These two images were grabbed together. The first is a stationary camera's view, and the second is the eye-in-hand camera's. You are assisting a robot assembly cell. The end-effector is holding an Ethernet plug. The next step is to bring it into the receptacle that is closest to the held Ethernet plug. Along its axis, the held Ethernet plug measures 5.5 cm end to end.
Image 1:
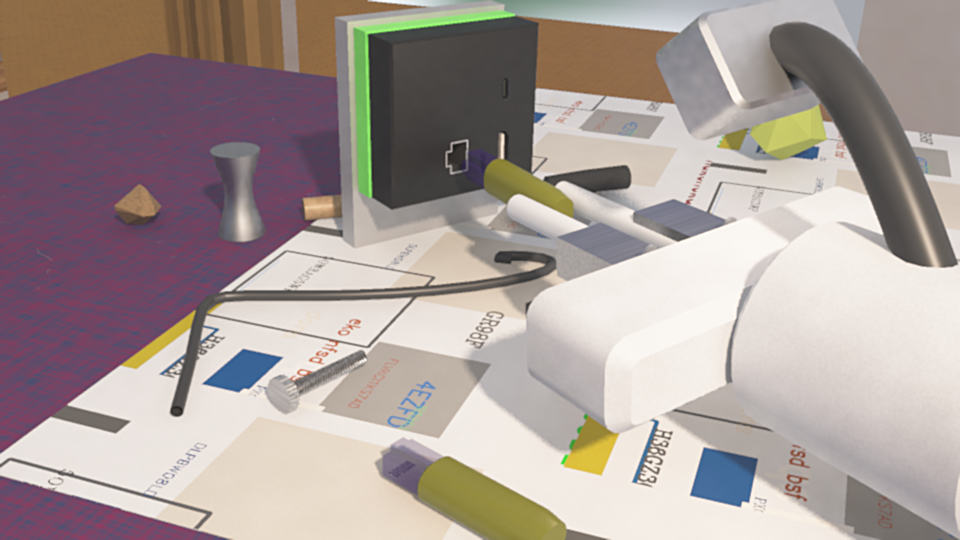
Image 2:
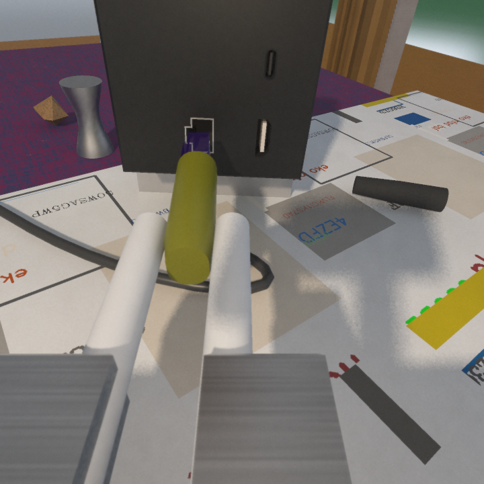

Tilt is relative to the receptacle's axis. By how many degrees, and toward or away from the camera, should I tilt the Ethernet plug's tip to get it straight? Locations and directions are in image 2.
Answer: 3 degrees, away from the camera.
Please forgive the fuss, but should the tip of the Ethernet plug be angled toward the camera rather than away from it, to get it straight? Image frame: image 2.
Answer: No
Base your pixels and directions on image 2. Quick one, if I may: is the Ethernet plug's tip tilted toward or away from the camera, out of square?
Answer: Toward
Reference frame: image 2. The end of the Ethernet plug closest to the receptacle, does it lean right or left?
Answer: It leans left.
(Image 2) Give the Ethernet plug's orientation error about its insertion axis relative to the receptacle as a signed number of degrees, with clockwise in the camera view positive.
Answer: -3°
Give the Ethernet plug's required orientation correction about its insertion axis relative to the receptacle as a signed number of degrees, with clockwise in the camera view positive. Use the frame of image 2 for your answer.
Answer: 3°
